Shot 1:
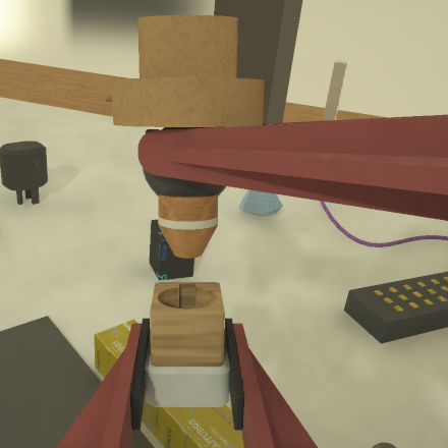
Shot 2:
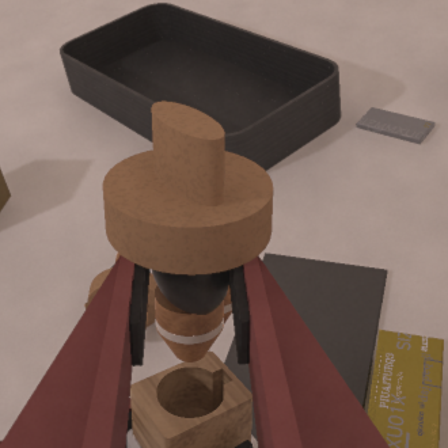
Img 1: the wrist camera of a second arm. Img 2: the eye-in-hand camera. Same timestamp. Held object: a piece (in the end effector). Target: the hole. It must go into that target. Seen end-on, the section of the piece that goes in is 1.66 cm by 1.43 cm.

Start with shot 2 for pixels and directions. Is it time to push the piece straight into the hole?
Yes. It's lined up and straight, so slide it straight in.
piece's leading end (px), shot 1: (188,254)
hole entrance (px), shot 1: (187,297)
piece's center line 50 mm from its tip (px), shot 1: (187,35)
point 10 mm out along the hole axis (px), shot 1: (187,259)
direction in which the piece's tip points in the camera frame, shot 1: [0.00, 0.96, 0.27]
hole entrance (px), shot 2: (190,391)
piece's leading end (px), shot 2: (190,351)
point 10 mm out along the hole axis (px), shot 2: (189,355)
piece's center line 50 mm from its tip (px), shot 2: (186,136)
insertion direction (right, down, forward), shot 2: [0.02, 0.93, 0.38]
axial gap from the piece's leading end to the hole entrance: 11 mm
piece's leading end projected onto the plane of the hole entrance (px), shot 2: (191,391)
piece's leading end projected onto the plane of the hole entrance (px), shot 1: (188,297)
